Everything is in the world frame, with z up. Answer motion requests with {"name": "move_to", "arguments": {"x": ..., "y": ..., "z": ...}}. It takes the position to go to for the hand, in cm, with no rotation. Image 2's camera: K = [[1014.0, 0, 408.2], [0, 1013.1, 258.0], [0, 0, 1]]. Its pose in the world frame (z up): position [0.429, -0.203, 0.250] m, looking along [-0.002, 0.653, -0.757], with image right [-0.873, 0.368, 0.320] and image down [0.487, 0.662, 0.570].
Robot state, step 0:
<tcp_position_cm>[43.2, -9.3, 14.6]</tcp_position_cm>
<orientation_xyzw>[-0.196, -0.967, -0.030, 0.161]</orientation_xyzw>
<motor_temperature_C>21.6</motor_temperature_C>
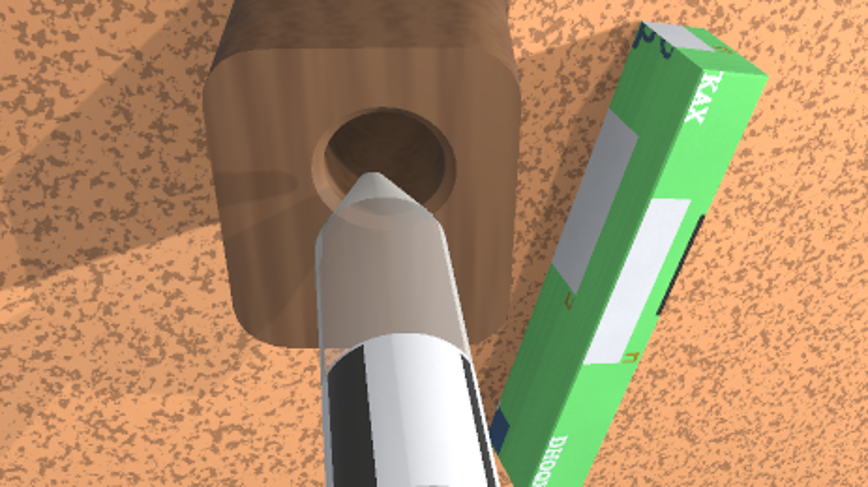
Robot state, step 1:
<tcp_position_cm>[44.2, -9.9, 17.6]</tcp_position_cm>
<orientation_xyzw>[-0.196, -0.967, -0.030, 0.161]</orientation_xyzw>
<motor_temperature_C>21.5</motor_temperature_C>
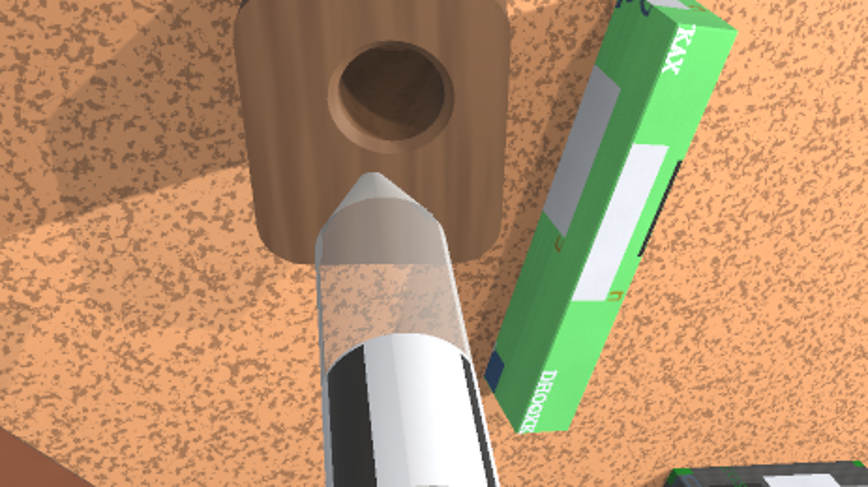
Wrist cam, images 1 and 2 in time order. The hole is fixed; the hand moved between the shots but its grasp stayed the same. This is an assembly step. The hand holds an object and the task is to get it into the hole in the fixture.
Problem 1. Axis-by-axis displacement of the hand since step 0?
[1.0, -0.6, 3.0]
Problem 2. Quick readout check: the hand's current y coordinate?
-9.9 cm
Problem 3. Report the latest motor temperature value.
21.5 C
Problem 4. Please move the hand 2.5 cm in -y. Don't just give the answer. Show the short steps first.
Now at [44.2, -9.9, 17.6]
Move by [0.0, -2.5, 0.0]
x: 44.2 + 0.0 = 44.2
y: -9.9 - 2.5 = -12.4
z: 17.6 + 0.0 = 17.6
Final answer: {"name": "move_to", "arguments": {"x": 44.2, "y": -12.4, "z": 17.6}}
